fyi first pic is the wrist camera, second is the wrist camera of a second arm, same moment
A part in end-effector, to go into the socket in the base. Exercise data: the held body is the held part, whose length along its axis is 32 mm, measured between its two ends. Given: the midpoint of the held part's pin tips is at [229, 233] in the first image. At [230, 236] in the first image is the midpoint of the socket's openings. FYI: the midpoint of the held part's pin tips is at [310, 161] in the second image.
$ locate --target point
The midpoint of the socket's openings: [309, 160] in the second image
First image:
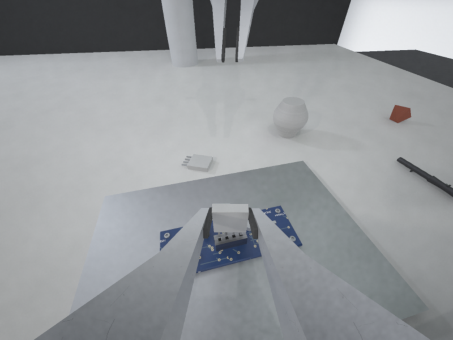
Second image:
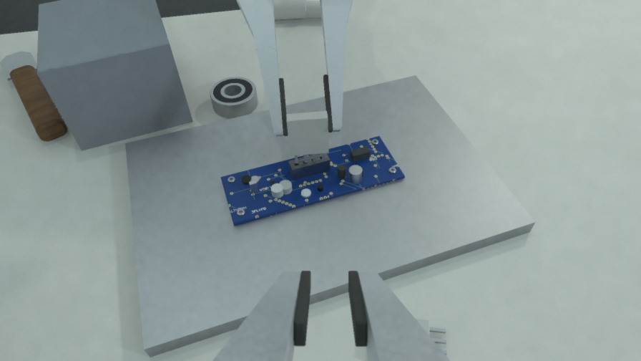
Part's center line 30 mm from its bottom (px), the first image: [230, 210]
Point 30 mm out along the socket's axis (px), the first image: [230, 211]
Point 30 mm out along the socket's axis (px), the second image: [307, 120]
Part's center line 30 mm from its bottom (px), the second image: [307, 119]
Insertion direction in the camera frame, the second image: [0.02, 0.66, 0.75]
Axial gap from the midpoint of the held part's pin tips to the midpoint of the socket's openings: 1.0 mm
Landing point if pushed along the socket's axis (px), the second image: [310, 162]
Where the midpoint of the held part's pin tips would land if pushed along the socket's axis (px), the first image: [229, 234]
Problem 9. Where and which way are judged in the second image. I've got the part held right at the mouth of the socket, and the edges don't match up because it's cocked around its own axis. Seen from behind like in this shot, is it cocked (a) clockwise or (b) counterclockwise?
a
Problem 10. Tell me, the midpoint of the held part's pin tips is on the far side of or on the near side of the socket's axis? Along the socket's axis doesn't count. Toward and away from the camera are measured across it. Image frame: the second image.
Near side
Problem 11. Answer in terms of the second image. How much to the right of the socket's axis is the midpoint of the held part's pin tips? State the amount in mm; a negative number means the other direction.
0.4
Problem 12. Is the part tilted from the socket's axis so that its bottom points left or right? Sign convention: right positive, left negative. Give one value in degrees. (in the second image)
1
